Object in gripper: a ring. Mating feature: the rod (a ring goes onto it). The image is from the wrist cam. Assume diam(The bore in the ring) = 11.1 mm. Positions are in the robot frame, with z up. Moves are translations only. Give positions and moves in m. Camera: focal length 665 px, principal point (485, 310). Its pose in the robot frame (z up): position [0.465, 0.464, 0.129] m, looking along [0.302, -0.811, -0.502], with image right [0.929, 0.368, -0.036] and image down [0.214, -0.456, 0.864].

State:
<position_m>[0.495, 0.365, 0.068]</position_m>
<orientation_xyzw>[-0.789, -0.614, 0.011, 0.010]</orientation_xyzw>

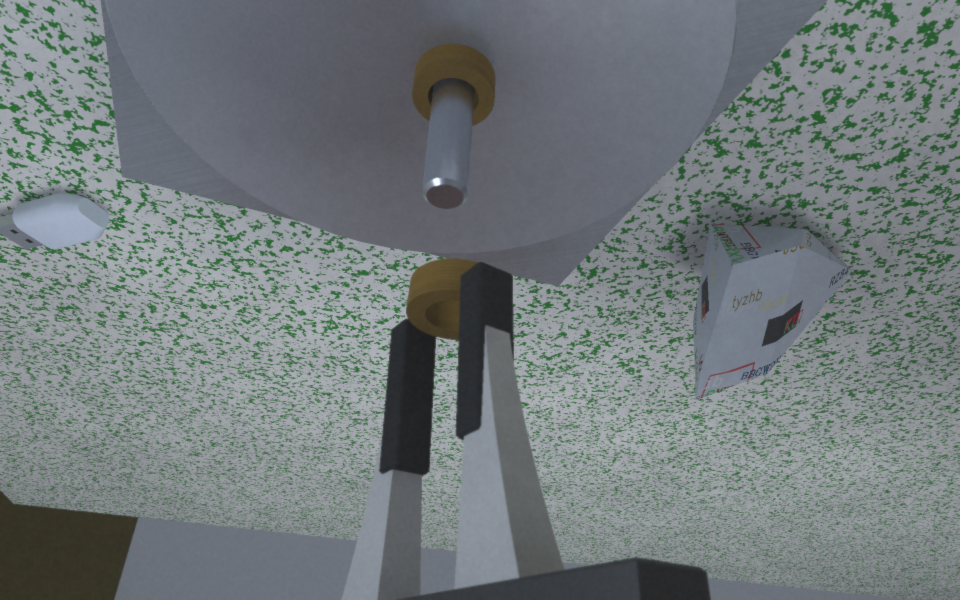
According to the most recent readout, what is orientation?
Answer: [-0.789, -0.614, 0.011, 0.010]

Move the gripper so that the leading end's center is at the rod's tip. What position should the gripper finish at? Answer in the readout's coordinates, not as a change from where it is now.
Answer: [0.490, 0.367, 0.050]
